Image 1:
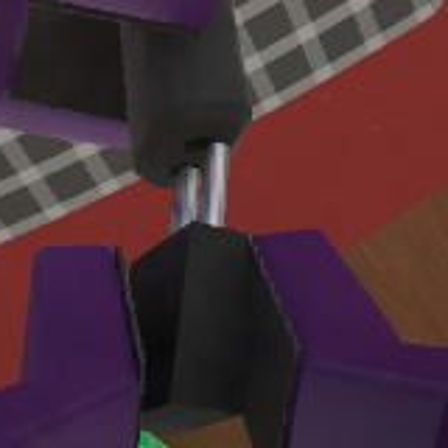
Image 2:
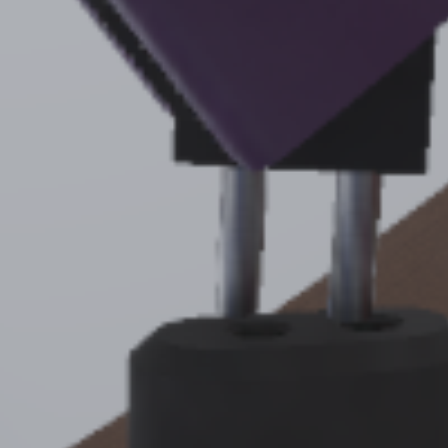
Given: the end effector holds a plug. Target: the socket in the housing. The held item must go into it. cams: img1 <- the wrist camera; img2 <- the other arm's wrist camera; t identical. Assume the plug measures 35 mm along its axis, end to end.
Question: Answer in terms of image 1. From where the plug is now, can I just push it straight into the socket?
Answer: Not yet. Tilt the plug's rear end 11° right and 2° away from the camera, pivoting on its tip. Twist it 14° counterclockwise, as seen from its rear end. Move the plug 1 mm left and 1 mm away from the camera. Then slide it straight in.
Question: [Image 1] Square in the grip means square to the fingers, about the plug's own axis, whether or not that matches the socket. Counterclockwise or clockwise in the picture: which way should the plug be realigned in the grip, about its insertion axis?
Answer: counterclockwise
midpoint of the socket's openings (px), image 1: (191, 159)
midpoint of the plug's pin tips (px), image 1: (202, 160)
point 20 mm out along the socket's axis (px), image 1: (208, 301)
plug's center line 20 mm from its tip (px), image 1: (186, 304)
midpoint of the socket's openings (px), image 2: (315, 326)
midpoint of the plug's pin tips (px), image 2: (293, 311)
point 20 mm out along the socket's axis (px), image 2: (317, 51)
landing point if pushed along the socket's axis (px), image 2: (292, 324)
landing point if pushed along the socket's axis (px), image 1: (201, 154)
